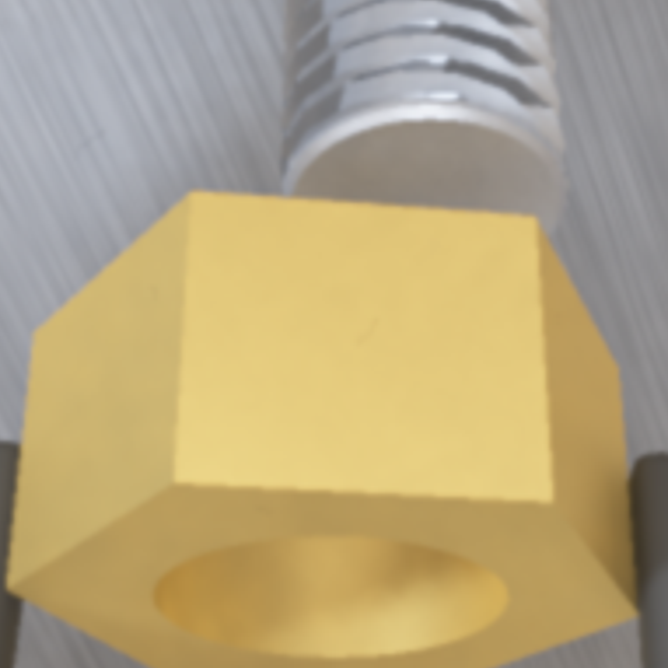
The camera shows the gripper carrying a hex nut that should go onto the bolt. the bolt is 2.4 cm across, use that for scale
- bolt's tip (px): [424, 211]
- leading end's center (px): [333, 347]
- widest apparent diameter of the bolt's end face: 269 px
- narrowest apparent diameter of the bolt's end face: 172 px
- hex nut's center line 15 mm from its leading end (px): [331, 531]
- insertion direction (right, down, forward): [-0.01, -0.87, 0.50]
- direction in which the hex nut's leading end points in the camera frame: [0.00, -0.90, 0.43]
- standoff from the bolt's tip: 1.4 cm
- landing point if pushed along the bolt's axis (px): [334, 203]
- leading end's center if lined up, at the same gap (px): [429, 355]
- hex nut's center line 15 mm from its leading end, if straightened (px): [332, 523]
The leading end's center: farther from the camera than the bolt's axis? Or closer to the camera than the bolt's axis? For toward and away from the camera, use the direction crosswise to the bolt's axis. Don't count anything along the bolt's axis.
closer
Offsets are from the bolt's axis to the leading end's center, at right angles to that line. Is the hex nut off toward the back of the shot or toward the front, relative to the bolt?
Toward the front
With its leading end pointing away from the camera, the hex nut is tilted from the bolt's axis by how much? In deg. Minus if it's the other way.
-5
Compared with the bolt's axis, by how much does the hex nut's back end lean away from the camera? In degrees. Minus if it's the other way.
5
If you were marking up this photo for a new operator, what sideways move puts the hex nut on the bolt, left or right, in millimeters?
Right, 7 mm
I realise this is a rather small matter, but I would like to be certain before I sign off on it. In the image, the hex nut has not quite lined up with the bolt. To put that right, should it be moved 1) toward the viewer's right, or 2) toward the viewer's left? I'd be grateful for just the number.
1
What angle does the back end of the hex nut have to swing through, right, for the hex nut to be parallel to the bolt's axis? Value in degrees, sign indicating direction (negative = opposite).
0
